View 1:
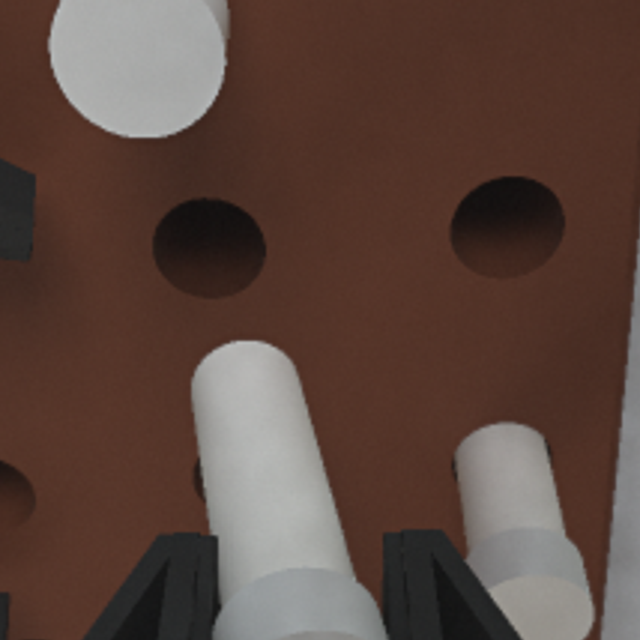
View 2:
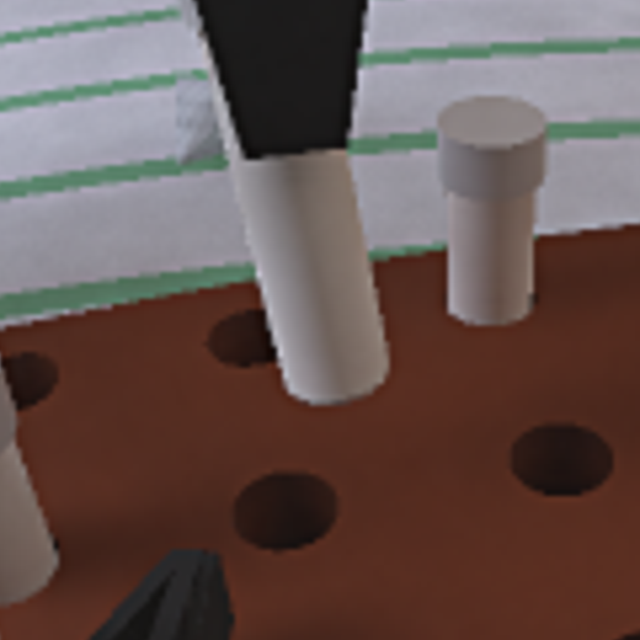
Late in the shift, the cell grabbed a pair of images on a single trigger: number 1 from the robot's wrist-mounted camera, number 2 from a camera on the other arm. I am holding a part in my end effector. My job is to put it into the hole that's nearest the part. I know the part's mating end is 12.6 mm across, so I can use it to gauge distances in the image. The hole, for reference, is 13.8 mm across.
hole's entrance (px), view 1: (209, 249)
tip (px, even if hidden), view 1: (244, 385)
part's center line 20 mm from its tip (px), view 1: (263, 477)
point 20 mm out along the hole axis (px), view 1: (199, 340)
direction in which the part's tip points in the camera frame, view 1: [-0.14, -0.56, 0.82]
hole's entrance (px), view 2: (285, 509)
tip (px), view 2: (339, 378)
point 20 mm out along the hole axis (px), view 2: (265, 388)
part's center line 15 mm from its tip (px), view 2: (313, 268)
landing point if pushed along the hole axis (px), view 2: (349, 475)
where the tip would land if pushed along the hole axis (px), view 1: (248, 310)
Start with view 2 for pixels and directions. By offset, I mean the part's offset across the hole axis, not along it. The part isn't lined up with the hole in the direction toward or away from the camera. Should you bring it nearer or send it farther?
Nearer
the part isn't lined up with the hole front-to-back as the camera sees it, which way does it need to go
forward, toward the camera
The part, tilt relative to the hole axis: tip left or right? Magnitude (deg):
6.0° right
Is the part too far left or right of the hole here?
right
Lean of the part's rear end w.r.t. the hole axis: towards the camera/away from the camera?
away
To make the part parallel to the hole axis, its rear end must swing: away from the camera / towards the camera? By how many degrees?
8.1° towards
